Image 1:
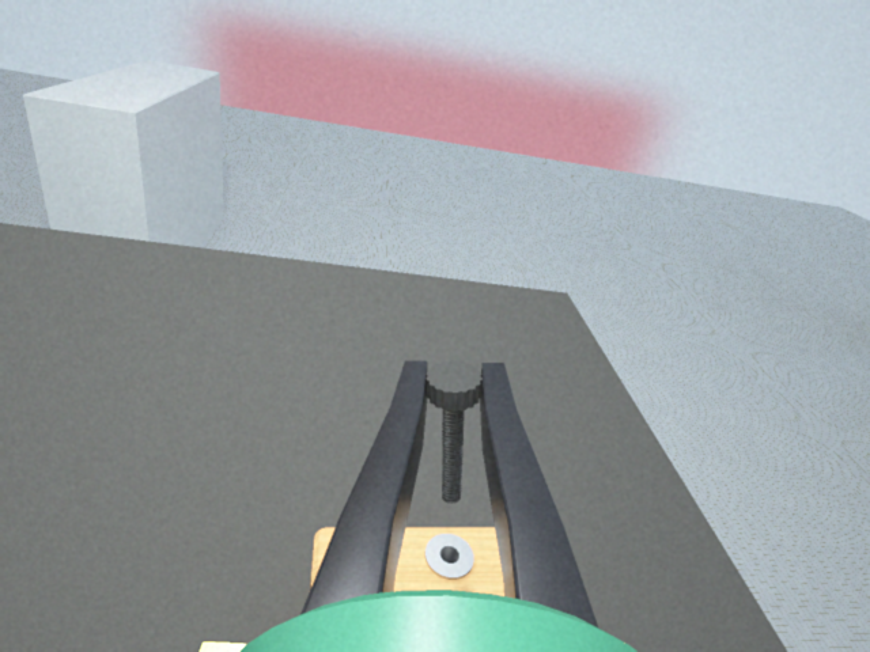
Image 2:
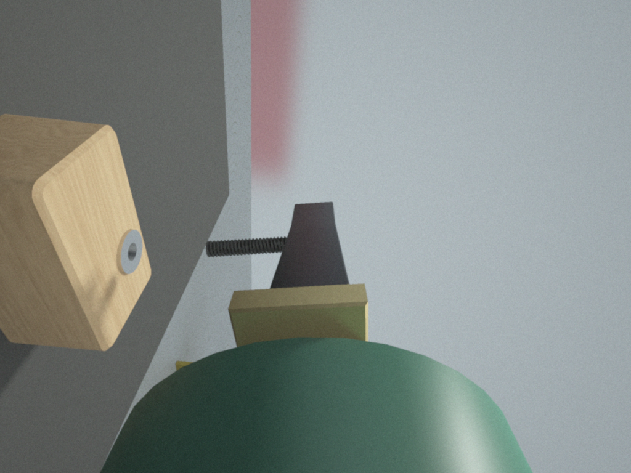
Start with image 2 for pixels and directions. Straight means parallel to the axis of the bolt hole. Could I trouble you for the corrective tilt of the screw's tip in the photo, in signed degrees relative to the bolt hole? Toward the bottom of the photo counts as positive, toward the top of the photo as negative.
-9°

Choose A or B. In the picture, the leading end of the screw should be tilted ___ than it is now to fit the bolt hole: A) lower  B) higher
B

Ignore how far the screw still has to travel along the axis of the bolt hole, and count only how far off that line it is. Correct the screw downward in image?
Yes

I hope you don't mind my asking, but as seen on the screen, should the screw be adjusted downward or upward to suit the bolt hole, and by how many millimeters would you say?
Downward, 4.8 mm

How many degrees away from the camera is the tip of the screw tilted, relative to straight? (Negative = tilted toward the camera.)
4°

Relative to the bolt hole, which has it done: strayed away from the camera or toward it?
toward
